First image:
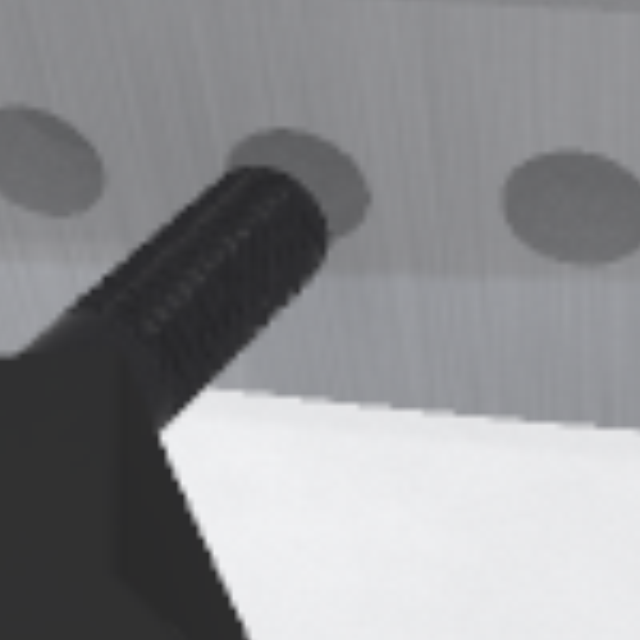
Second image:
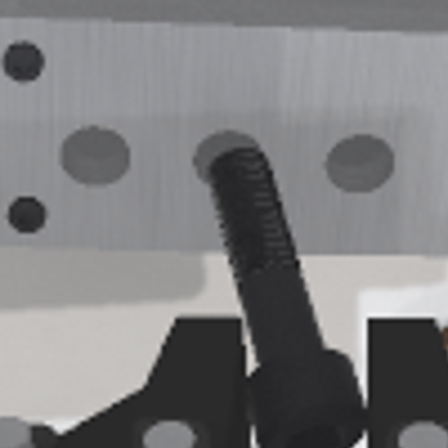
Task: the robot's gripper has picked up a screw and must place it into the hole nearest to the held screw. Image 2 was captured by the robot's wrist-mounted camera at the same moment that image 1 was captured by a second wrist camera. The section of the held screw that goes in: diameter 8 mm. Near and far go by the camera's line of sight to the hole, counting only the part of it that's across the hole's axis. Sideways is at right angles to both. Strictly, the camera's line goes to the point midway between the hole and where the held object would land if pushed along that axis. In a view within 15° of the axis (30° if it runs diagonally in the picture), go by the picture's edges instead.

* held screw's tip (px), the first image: (270, 224)
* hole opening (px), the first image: (296, 187)
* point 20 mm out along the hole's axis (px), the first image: (200, 443)
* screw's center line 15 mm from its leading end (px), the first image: (139, 347)
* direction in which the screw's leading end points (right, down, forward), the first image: [0.30, -0.30, 0.90]
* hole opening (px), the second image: (228, 160)
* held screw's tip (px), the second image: (237, 167)
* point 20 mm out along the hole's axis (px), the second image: (235, 256)
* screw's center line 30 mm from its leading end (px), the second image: (295, 370)
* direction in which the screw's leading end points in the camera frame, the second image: [-0.26, -0.70, 0.66]
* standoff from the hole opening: 2.6 mm
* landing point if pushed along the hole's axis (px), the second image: (236, 156)
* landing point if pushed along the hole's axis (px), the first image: (282, 194)
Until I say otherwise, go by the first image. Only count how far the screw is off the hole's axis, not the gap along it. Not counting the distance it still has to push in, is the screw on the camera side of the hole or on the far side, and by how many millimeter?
On the far side, 1.0 mm.
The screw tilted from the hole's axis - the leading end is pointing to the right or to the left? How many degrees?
right, 16 degrees
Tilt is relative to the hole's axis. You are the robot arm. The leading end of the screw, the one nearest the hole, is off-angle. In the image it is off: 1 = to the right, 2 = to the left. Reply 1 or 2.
1
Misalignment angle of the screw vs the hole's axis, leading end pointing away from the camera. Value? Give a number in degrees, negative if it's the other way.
10
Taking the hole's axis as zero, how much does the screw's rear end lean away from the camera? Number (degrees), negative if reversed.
-10
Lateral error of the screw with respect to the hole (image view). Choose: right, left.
Left
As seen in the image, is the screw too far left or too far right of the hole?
Too far left
